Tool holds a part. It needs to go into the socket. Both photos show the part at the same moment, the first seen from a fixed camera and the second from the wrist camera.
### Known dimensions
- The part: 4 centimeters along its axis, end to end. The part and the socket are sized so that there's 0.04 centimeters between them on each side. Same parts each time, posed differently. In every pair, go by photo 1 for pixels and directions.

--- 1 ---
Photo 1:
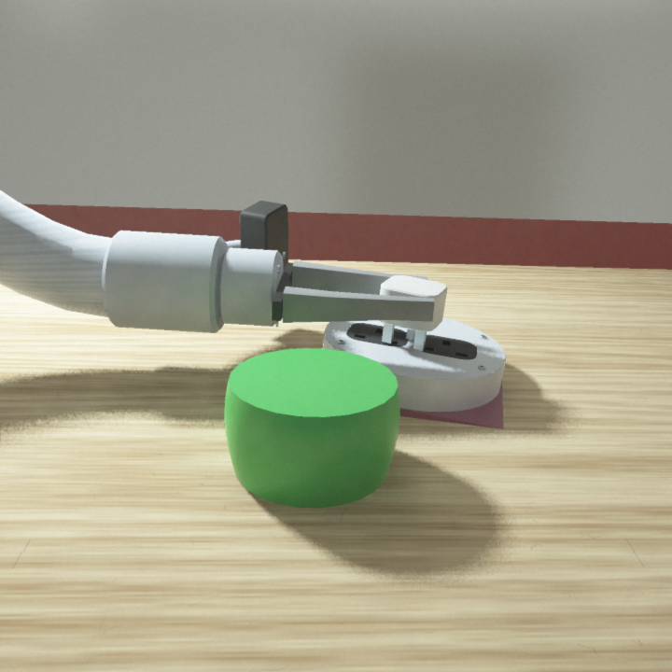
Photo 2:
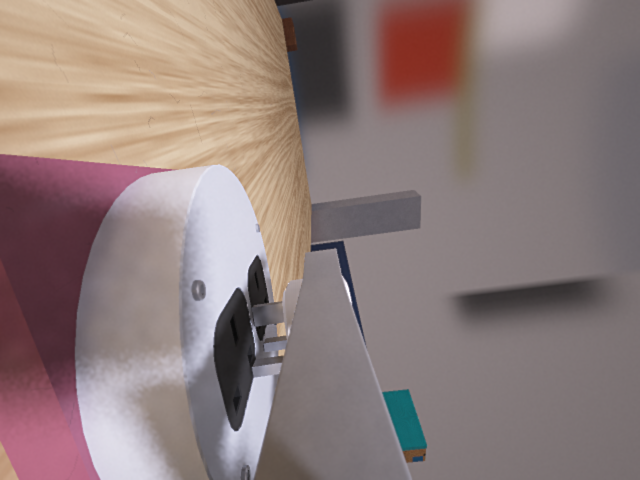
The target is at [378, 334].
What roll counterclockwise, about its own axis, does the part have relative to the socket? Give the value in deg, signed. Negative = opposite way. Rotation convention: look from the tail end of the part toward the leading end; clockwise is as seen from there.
-11.2
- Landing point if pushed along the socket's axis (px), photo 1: [406, 343]

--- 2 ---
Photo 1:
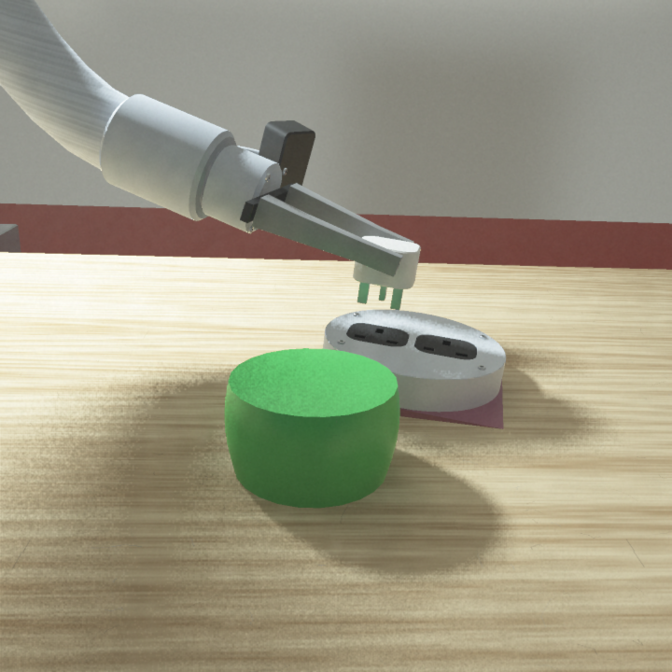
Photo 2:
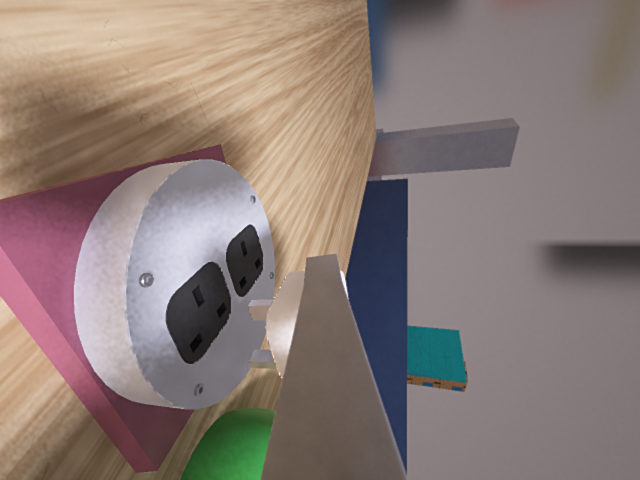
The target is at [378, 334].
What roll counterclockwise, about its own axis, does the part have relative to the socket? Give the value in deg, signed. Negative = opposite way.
0.2
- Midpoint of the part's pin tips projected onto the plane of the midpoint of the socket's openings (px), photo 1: [375, 337]

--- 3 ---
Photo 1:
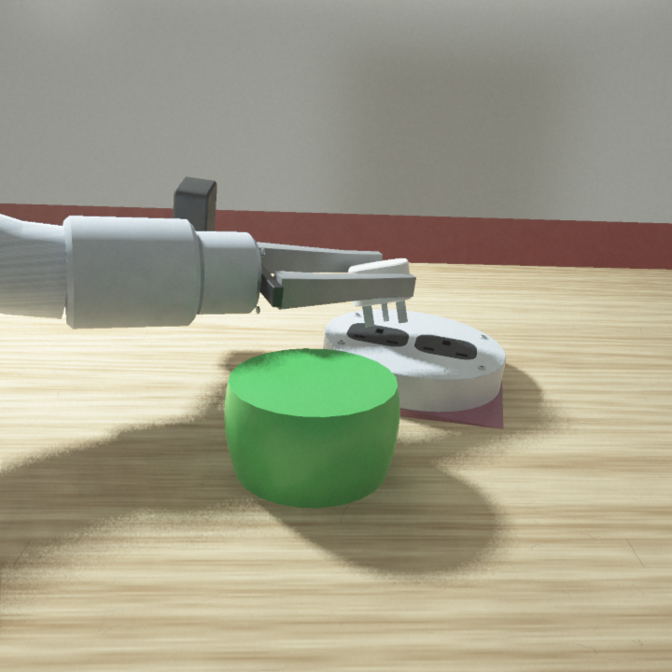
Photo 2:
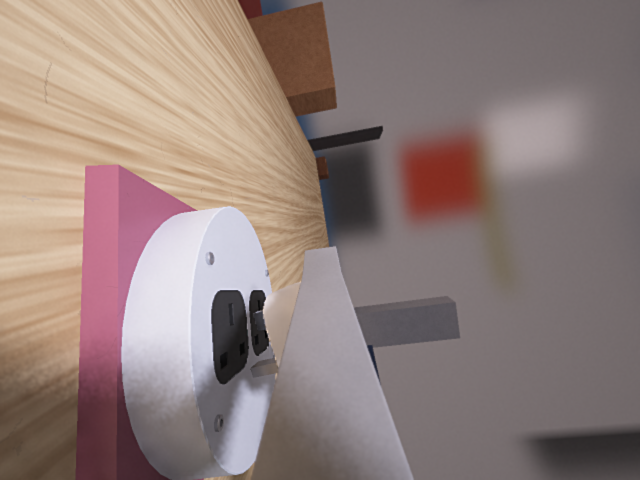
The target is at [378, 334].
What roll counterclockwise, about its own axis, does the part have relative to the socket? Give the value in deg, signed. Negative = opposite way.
8.1
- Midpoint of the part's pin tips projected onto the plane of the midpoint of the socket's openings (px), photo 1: [384, 337]
